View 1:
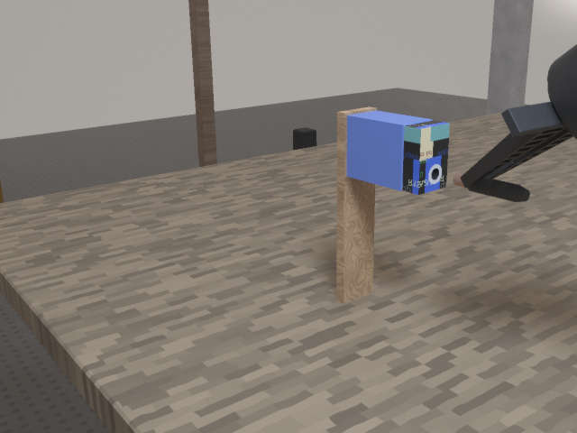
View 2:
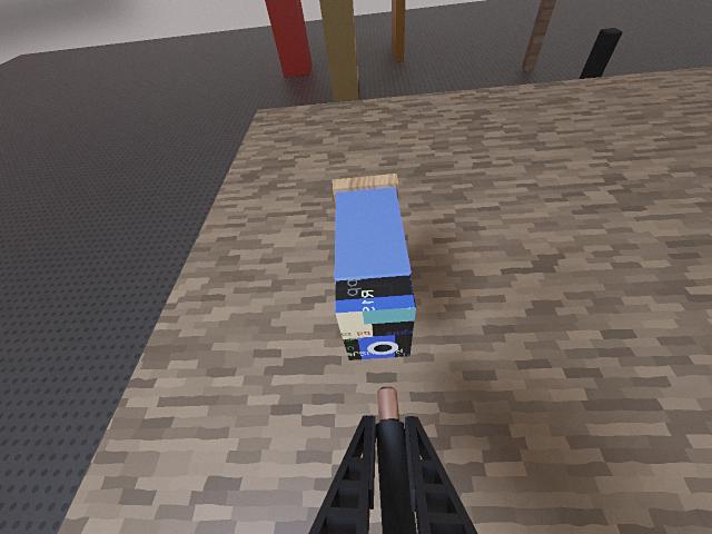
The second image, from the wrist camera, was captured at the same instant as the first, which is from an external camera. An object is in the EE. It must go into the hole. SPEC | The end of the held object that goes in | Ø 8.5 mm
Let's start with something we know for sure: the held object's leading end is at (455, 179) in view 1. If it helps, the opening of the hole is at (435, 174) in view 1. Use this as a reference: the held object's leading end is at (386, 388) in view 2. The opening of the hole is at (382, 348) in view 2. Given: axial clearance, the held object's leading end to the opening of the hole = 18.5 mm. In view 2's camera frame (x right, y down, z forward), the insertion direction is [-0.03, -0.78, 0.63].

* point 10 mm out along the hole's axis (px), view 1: (446, 176)
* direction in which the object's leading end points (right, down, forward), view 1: [-0.62, -0.23, 0.75]
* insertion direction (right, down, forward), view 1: [-0.62, -0.23, 0.75]
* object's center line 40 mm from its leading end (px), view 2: (397, 506)
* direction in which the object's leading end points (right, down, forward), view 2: [-0.03, -0.78, 0.63]
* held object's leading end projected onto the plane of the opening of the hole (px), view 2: (382, 348)
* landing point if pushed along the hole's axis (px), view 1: (435, 174)
